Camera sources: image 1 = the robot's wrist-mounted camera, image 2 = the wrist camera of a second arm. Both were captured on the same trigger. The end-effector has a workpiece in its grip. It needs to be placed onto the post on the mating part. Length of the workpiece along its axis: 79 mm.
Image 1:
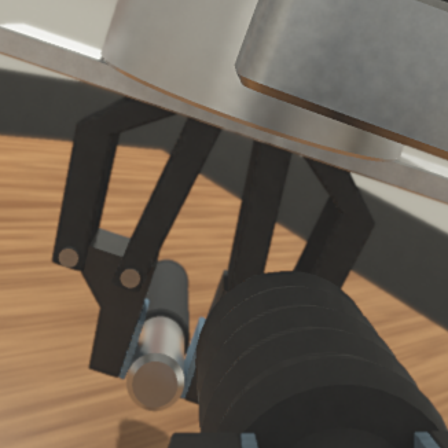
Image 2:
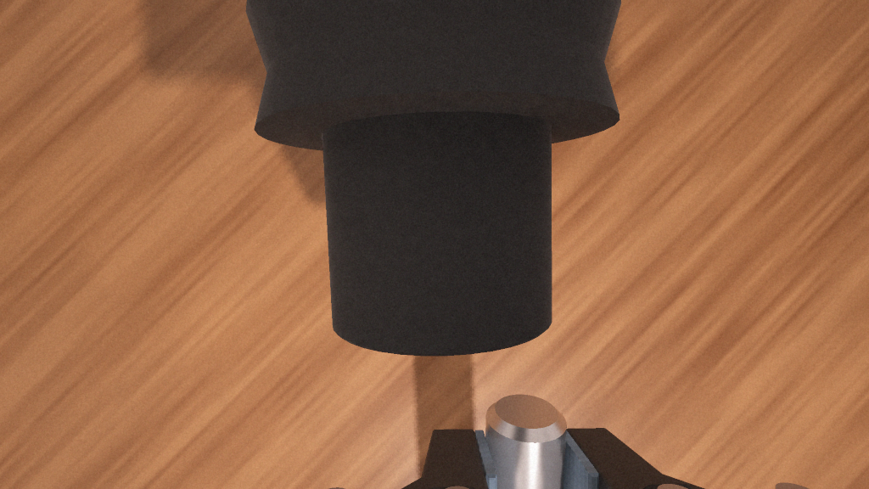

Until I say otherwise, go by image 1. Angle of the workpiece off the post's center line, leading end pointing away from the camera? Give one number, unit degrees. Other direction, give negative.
-4

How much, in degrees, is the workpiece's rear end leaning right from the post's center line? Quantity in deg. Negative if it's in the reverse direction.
0

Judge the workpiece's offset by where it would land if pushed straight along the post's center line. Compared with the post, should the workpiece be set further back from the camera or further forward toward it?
Further back

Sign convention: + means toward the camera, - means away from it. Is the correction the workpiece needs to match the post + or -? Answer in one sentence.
The correction is -.

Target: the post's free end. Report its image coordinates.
(155, 384)

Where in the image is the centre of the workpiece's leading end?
(271, 322)

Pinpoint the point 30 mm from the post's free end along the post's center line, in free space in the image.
(148, 444)

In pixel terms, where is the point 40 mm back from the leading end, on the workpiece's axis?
(310, 427)

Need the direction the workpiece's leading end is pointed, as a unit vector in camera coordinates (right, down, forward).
[-0.05, -0.05, 1.00]

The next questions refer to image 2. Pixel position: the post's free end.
(525, 410)

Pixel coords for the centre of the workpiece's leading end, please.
(441, 318)

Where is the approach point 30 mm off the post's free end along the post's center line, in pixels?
(533, 238)

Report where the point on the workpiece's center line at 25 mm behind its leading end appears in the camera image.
(434, 48)

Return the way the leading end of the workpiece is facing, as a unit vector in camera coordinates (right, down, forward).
[0.03, 0.99, 0.10]

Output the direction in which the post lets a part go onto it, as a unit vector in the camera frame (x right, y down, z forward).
[0.00, 0.99, 0.17]

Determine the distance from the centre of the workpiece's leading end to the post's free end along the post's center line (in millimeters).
26.6 mm

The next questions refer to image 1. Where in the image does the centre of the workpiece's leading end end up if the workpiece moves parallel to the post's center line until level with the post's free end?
(257, 290)

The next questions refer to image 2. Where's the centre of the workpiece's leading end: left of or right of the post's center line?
Left

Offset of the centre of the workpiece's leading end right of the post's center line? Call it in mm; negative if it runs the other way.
-10.6
